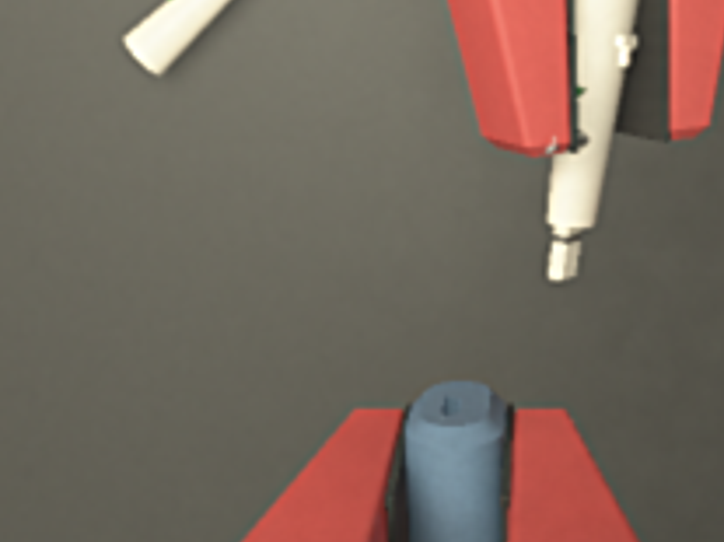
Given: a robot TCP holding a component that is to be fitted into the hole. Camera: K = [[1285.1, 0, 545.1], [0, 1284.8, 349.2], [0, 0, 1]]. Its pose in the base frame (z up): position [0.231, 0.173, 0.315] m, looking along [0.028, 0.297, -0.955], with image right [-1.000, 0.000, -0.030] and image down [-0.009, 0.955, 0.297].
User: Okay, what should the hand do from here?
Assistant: Tilt the component's rear end 7° to the left, pivoting on its tip. Turn it 31° anticlockwise, as seen from its rear end. Shift the component 14 mm to the left and 29 mm nearer to the camera. Then slide it straight in.

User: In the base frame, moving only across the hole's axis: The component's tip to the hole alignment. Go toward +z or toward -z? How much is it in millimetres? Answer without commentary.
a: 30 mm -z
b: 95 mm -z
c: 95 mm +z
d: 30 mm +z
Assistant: d

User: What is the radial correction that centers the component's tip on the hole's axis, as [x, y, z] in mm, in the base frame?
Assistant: [12.1, 0.3, 29.7]

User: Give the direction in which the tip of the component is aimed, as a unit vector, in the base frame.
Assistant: [0.13, 0.99, -0.01]

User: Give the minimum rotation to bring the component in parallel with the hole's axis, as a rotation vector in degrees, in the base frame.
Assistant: [0, 0, 7]
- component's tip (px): (563,276)
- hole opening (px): (452,406)
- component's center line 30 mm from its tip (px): (596,46)
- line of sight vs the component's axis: 76°
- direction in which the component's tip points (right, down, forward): [-0.13, 0.94, 0.31]
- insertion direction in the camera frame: [0.00, 0.95, 0.31]
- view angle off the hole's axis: 70°
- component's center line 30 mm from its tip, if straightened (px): (565,44)
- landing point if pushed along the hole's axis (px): (563,330)
